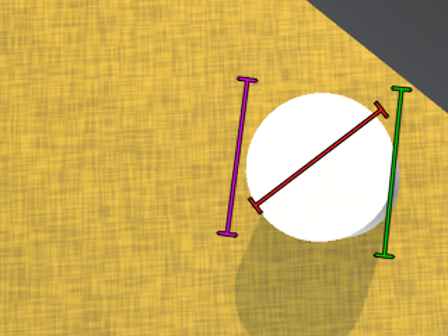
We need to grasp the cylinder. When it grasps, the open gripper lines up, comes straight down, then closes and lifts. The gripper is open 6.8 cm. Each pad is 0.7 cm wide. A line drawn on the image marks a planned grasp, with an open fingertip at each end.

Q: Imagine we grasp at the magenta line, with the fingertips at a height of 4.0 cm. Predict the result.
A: The fingers miss it, and close on air.
